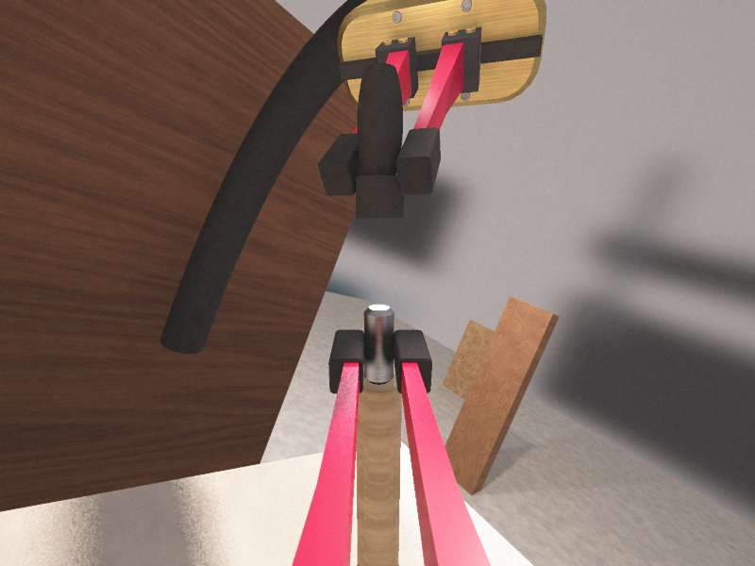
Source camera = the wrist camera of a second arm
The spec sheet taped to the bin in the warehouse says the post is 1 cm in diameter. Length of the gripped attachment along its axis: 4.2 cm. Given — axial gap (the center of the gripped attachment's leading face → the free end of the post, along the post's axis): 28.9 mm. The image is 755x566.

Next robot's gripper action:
It's lined up and straight, so guide it straight on.
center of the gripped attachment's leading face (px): (379, 218)
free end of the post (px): (379, 307)
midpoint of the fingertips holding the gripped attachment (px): (373, 178)
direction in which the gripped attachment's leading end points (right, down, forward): [0.00, 0.98, 0.19]
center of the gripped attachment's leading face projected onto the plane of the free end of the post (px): (379, 307)
